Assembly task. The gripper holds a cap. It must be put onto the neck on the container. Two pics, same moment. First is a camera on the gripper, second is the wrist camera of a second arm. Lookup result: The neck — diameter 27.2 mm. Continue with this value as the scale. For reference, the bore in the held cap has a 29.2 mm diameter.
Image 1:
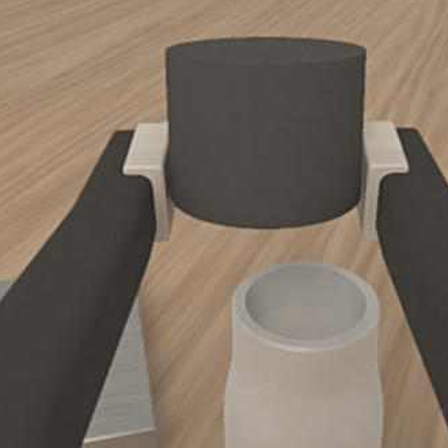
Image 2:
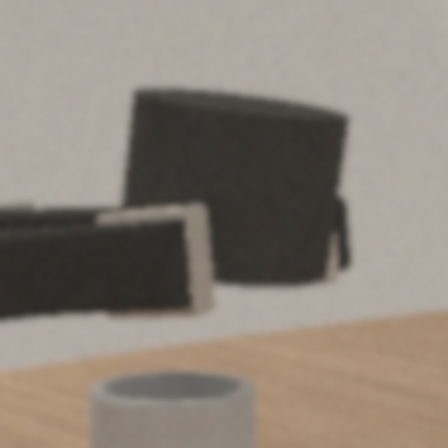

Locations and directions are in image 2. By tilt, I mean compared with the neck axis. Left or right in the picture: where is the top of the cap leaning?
Right
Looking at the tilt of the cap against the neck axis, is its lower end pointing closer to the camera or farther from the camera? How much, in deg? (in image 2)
5° farther
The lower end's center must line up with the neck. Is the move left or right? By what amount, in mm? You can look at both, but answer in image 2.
8.1 mm left
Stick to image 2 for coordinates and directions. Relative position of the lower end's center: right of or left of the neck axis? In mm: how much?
8.1 mm right
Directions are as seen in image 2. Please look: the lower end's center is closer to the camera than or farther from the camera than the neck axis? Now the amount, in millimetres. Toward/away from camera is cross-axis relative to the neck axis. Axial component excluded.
3.4 mm farther
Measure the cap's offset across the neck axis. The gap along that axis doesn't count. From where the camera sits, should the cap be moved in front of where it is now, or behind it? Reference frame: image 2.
in front
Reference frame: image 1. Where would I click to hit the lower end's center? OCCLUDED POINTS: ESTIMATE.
[265, 193]
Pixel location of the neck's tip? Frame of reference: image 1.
[305, 300]
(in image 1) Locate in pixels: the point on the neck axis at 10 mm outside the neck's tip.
[306, 254]
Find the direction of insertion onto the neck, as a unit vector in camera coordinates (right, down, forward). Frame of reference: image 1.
[0.01, 0.91, 0.41]
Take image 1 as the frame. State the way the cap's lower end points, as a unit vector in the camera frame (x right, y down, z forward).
[0.00, 0.96, 0.27]
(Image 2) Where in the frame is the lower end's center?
[221, 262]
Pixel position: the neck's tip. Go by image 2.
[172, 386]
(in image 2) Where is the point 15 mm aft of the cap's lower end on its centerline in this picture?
[233, 171]
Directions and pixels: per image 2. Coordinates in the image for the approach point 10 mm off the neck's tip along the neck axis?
[171, 324]
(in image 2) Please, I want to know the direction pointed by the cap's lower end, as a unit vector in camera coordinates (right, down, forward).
[-0.12, 0.90, 0.42]
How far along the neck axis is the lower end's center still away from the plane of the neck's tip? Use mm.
19.5 mm
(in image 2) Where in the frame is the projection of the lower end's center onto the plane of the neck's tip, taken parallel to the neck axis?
[222, 381]
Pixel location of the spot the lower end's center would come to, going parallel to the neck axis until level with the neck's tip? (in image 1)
[266, 284]
